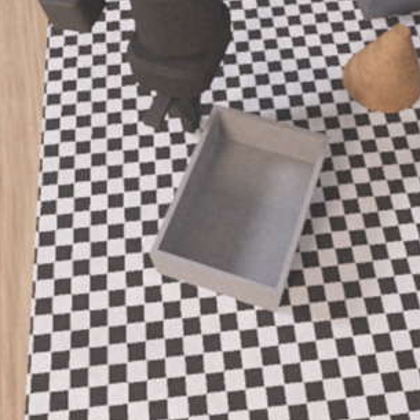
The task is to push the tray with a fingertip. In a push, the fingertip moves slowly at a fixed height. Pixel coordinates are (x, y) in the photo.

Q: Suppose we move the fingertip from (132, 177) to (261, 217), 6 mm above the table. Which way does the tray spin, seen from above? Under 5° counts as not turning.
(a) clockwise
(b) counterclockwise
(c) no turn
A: c
